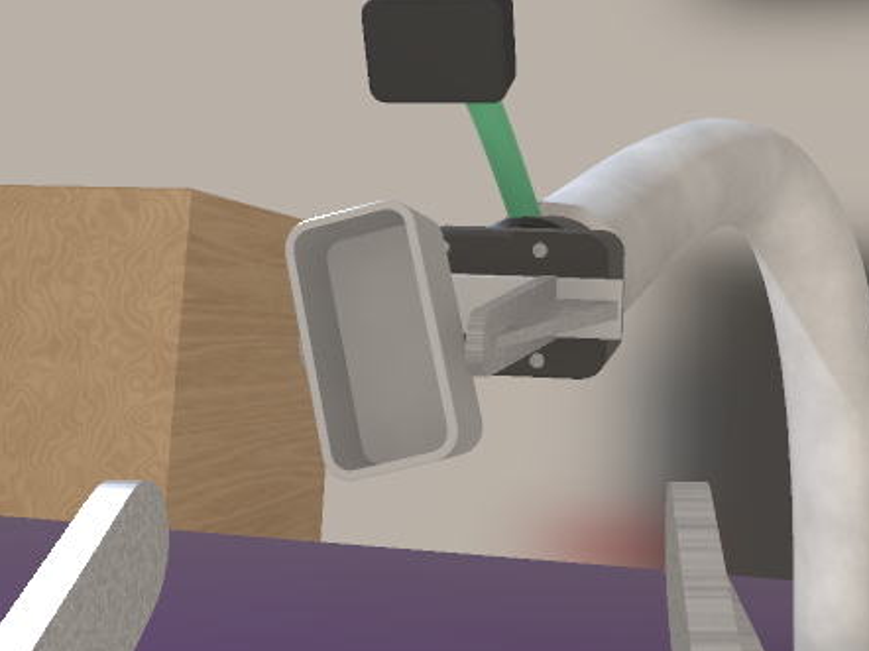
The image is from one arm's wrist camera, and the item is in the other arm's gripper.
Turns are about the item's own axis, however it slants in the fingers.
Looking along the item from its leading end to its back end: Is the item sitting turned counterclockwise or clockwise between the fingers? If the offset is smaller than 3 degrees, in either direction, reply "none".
counterclockwise
